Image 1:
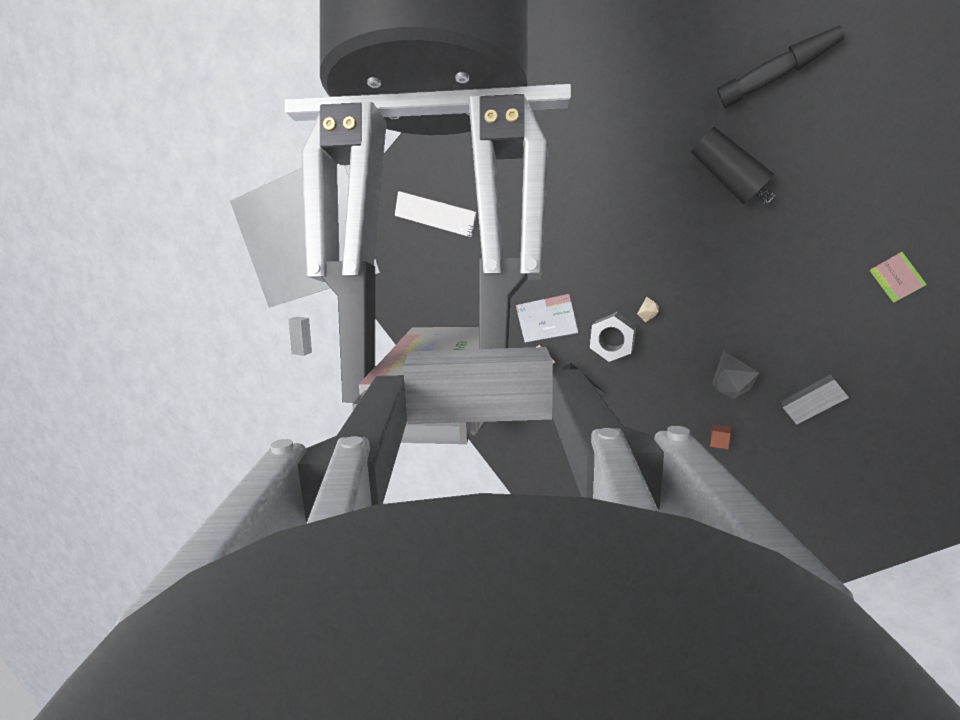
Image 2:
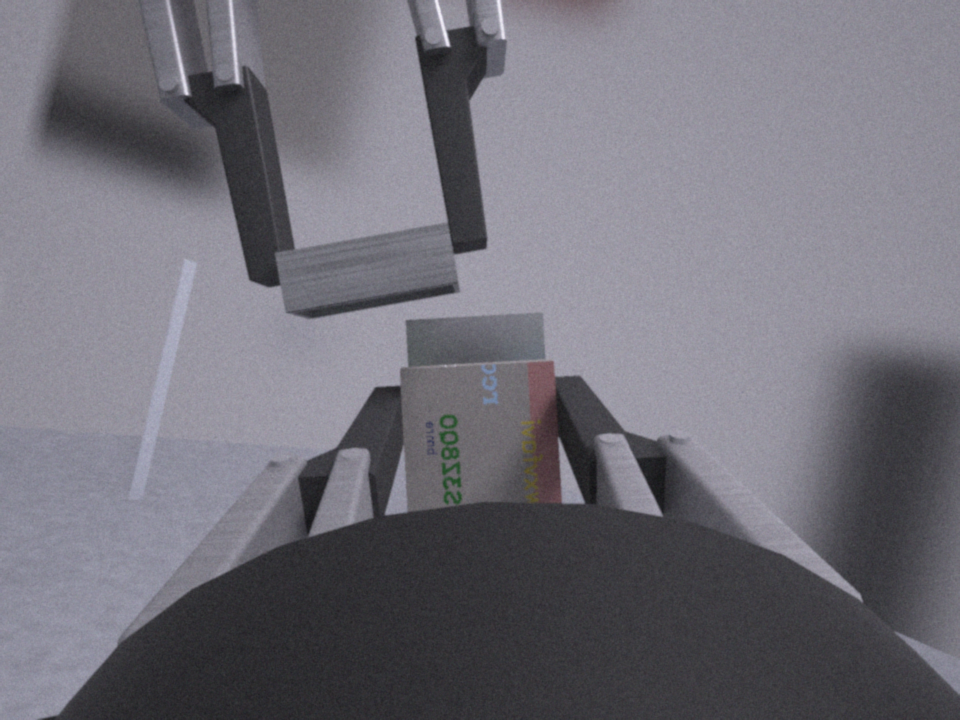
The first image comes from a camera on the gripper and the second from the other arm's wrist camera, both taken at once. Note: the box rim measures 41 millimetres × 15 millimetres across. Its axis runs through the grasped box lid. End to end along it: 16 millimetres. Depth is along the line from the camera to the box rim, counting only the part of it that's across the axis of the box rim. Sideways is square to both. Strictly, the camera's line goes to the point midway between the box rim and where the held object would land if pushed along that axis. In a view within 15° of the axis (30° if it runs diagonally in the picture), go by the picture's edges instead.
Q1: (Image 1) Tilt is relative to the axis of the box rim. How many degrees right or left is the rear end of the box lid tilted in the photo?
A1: 6° right.
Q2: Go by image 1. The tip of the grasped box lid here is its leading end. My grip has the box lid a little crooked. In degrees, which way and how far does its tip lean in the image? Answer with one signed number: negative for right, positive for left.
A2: 6°
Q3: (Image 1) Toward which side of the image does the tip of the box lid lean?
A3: Left
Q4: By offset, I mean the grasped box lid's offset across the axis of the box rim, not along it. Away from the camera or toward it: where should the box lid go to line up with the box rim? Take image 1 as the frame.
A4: Away from it
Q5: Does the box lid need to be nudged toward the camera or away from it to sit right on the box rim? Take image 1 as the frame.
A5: Away from it
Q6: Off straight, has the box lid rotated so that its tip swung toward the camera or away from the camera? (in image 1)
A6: Away from the camera
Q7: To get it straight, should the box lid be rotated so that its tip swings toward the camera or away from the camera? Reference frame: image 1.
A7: Toward the camera
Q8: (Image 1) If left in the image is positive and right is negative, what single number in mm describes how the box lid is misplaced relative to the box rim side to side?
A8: -14.6 mm
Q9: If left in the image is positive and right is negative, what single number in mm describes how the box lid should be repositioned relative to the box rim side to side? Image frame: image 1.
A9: +14.6 mm
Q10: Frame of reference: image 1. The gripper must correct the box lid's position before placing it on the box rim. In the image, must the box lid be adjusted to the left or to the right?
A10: To the left
